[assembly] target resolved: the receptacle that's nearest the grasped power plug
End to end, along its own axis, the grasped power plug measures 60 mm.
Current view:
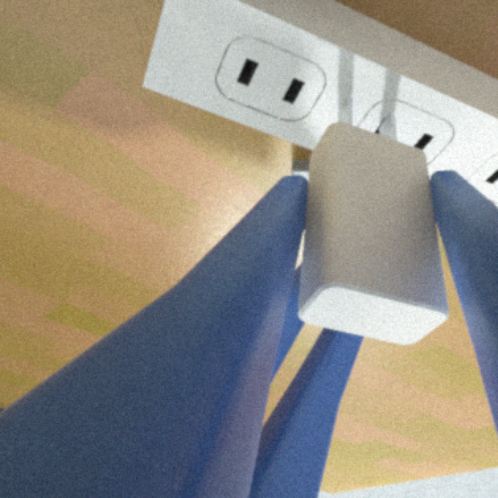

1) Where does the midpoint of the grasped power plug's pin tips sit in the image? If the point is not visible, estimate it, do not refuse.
[366, 112]
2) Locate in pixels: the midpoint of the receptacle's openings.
[402, 136]
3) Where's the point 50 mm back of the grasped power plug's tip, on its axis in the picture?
[371, 271]
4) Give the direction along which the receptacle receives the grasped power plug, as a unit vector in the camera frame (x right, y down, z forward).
[0.03, -0.74, 0.67]
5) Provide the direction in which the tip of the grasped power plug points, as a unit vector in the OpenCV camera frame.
[0.02, -0.74, 0.67]
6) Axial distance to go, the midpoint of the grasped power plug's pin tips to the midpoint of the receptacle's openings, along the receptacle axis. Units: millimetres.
0.2 mm
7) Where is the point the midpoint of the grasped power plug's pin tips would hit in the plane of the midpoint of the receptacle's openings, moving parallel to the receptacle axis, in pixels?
[366, 111]
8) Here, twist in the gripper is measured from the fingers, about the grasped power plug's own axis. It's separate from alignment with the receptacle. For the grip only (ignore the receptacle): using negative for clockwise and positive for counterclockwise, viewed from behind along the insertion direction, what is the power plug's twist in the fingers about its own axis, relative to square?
-28°
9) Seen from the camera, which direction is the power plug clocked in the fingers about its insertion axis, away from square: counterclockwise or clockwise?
clockwise
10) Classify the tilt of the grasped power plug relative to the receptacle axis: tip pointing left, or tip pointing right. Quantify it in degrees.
0 degrees
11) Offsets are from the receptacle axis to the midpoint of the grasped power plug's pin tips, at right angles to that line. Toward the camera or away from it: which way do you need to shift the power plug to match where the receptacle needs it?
Away
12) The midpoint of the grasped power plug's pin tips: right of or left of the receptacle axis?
Left
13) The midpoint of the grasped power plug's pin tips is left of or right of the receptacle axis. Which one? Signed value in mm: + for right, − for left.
-9.7
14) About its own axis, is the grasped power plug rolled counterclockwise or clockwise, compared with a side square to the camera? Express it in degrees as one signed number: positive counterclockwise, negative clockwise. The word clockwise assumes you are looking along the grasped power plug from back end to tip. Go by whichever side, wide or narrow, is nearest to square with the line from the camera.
-28
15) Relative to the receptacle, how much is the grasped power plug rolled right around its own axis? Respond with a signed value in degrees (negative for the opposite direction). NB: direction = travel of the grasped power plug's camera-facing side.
-3
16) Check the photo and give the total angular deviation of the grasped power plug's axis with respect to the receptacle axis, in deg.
0 degrees
